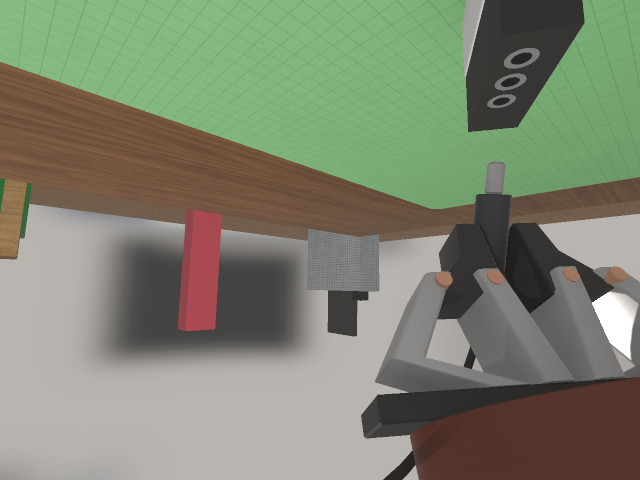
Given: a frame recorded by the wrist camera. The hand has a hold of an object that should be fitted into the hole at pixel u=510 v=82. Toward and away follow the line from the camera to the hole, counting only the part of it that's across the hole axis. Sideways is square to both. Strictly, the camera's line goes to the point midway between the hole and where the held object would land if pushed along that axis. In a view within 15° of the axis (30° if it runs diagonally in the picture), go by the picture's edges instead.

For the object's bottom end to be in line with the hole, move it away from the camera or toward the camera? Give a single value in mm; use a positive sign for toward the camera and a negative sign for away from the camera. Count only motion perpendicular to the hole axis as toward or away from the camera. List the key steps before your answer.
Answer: Tip at (496, 162), hole at (510, 82)
Gap along the axis ≈ 30.1 mm
Pushed straight in, it lands at (491, 79)
Its miss has a component of 6.7 px toward the camera
Scale that way ≈ 1.51 px/mm
Offset = 6.7 / 1.51 = 4.4 mm
Final answer: -4.4
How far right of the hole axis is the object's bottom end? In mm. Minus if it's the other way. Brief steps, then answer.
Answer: Tip at (496, 162), hole at (510, 82)
Gap along the axis ≈ 30.1 mm
Pushed straight in, it lands at (491, 79)
Its miss has a component of 18.4 px left
Scale that way ≈ 3.31 px/mm
Offset = 18.4 / 3.31 = 5.6 mm
Final answer: -5.6
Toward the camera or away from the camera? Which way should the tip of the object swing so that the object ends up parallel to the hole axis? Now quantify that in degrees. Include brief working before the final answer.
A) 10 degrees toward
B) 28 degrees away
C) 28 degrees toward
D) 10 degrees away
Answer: If it were straight, the object would be seen about 71° from end-on
It's seen about 81° from end-on
Its back end leans 81 - 71 = 10° away from the camera, so its tip points toward the camera
Final answer: D
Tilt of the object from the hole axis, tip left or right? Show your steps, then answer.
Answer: Tip at (496, 162)
20 mm back along its center line: (491, 221)
If it were straight, that would be at (499, 220)
The difference has a component of 9.0 px left
At about 3.35 px/mm, that's 9.0 / 3.35 = 2.7 mm
Its back end leans asin(2.7 / 20) = 8° that way, so its tip points right
Final answer: right
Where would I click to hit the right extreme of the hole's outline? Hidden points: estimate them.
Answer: (519, 79)
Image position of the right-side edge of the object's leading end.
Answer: (502, 162)
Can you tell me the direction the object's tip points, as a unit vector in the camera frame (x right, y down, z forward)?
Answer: [0.05, -1.00, -0.08]
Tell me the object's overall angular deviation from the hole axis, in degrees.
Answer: 13 degrees
